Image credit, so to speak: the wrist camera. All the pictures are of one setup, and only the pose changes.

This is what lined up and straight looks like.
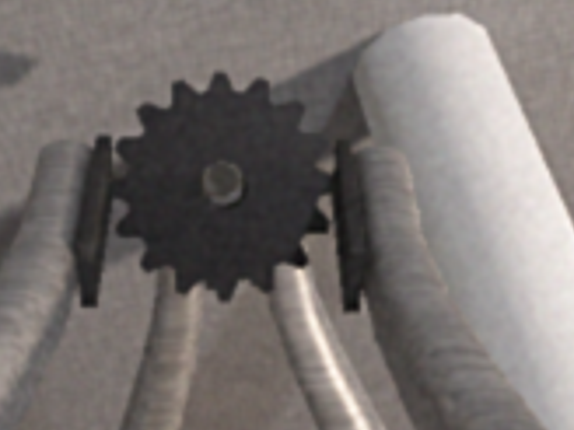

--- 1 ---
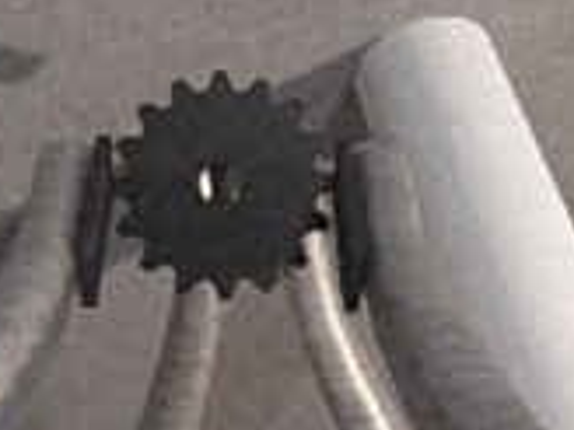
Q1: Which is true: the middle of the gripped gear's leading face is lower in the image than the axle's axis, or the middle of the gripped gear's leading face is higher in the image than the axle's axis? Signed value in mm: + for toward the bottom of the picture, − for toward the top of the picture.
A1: 1

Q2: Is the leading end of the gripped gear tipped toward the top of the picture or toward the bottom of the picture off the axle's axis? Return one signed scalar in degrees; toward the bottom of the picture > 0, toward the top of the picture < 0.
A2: 1.2

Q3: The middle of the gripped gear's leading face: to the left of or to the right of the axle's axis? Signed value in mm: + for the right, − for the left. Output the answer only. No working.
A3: -3
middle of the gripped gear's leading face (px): (222, 181)
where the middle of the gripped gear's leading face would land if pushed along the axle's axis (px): (222, 181)
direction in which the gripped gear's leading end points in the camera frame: [0.00, 0.02, 1.00]

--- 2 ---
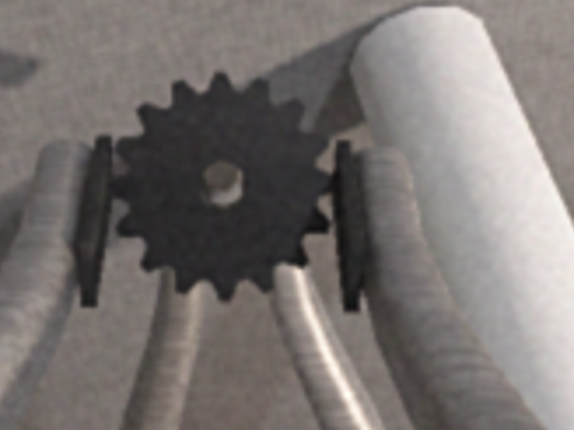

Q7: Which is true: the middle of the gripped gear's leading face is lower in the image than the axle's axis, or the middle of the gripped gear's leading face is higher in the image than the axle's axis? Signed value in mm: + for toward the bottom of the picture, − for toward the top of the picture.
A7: 0

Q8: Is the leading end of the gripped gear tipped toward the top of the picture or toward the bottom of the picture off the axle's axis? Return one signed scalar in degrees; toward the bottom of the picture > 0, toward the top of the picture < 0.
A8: -0.1

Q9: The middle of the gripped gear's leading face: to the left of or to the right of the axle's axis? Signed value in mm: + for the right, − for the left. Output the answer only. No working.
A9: 0
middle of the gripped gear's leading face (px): (222, 181)
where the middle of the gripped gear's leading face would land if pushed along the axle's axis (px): (222, 173)
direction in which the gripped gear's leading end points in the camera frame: [-0.01, 0.00, 1.00]

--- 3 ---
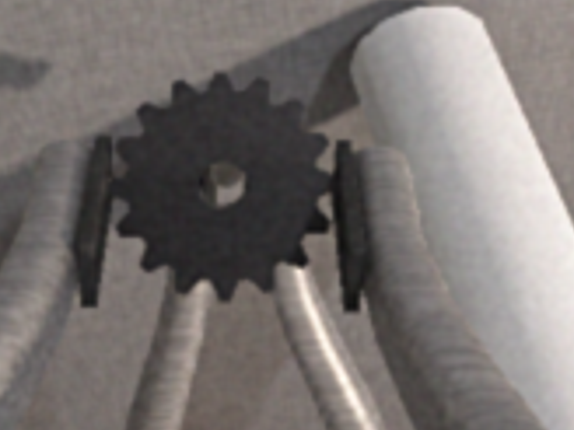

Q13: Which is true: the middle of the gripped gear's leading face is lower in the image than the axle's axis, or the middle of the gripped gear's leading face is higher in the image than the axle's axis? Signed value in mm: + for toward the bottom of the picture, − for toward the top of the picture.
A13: -1

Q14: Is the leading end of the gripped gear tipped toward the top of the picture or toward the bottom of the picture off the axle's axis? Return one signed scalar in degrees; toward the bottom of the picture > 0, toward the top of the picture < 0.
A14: 0.2

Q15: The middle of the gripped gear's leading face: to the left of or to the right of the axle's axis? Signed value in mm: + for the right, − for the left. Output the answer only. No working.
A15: -1
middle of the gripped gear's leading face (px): (222, 181)
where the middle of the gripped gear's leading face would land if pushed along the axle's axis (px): (223, 166)
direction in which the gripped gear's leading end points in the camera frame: [0.00, 0.01, 1.00]

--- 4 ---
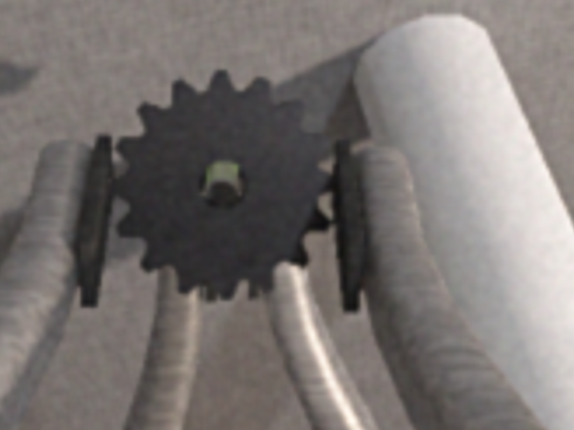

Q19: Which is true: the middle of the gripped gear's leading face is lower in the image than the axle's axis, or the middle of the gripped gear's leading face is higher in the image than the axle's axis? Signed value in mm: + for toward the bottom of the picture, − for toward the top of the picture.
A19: -3

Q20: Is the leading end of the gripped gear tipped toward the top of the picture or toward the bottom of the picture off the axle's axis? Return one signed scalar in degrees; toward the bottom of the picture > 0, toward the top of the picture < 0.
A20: 1.1

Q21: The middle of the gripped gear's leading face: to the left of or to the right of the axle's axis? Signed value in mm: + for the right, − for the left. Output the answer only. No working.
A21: 0
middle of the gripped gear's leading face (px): (221, 181)
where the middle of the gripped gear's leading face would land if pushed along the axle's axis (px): (221, 178)
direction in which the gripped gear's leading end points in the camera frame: [-0.04, 0.02, 1.00]

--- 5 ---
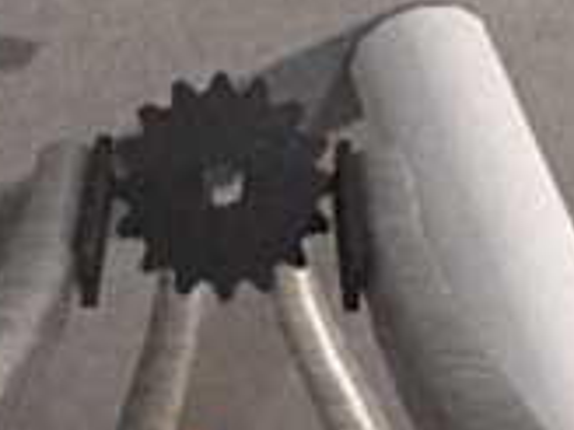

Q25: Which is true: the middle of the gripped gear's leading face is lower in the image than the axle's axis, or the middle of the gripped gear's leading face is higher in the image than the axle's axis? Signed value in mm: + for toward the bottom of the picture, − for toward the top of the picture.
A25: 0

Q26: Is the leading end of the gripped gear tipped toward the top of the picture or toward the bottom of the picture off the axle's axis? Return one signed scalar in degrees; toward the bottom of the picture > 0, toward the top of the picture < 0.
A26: -0.1

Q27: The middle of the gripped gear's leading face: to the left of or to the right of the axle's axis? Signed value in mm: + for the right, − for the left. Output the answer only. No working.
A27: 0
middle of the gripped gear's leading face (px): (222, 181)
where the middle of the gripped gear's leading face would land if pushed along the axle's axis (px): (222, 174)
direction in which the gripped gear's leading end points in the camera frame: [0.00, -0.02, 1.00]

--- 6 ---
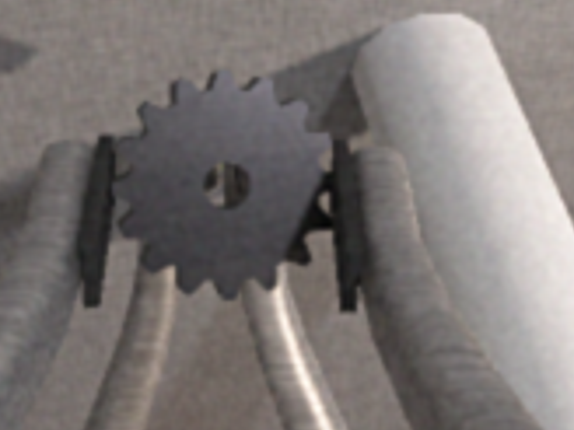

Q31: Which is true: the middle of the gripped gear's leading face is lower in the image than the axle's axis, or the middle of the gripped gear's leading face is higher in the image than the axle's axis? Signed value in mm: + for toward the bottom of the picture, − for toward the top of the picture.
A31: 0

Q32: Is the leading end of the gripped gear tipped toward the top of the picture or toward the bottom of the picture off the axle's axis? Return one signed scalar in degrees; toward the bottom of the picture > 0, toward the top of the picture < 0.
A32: 0.9

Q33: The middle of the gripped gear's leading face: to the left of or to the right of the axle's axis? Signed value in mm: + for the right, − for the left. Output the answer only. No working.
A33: 2
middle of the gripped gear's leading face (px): (219, 181)
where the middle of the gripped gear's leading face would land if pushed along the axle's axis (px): (219, 175)
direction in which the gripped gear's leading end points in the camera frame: [-0.15, 0.02, 0.99]

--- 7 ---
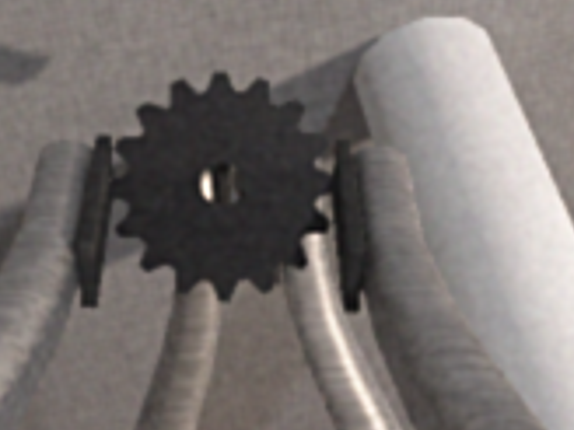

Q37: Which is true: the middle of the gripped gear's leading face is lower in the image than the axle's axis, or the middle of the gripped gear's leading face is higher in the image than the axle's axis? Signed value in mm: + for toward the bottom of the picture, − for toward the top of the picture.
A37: 0

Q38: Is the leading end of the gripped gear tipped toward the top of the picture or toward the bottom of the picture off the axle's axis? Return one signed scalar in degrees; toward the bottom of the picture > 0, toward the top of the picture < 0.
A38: 0.0

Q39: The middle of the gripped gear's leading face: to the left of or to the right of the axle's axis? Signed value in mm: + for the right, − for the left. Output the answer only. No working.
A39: -4
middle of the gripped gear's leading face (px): (223, 181)
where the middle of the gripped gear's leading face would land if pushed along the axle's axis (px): (223, 179)
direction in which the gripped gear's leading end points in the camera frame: [0.03, 0.01, 1.00]
